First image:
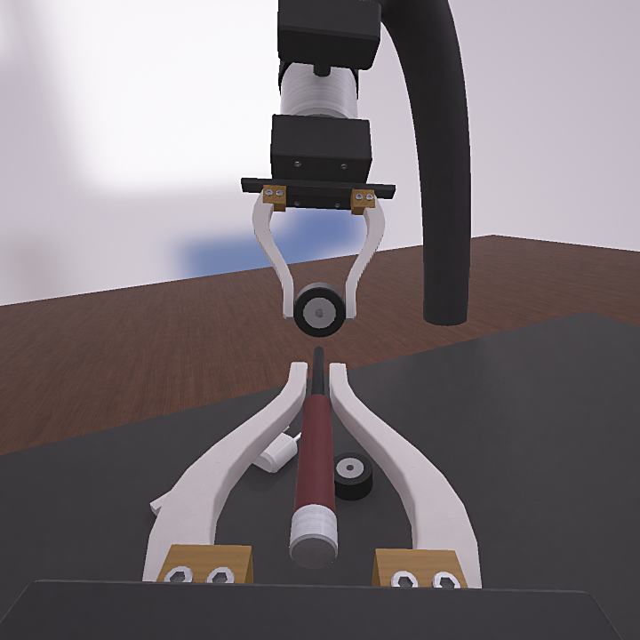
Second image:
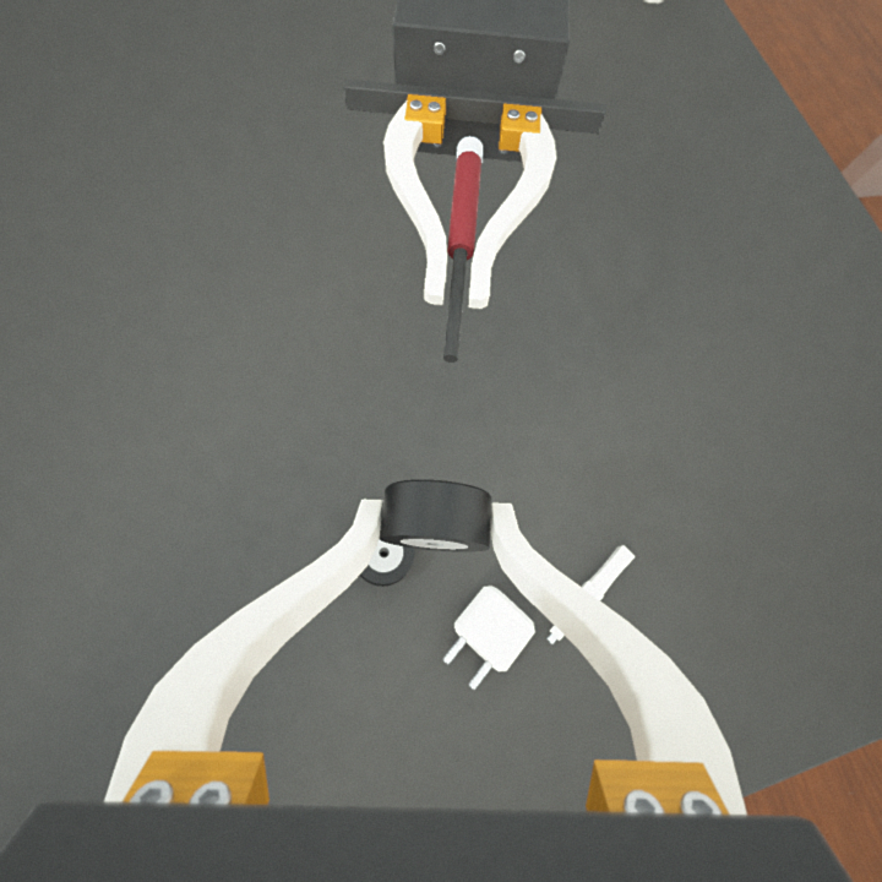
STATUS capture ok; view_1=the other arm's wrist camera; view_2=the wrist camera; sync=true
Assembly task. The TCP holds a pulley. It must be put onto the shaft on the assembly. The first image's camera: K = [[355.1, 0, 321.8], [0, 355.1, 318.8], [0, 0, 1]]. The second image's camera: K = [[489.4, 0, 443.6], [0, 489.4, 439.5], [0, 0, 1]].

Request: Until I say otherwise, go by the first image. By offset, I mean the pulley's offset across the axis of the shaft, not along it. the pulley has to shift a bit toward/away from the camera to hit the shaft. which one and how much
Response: away, 2.9 mm
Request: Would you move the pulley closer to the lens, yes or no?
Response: No
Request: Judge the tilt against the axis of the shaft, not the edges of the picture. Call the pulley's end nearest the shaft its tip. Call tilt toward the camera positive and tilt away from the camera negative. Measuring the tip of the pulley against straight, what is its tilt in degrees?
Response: +2.6°
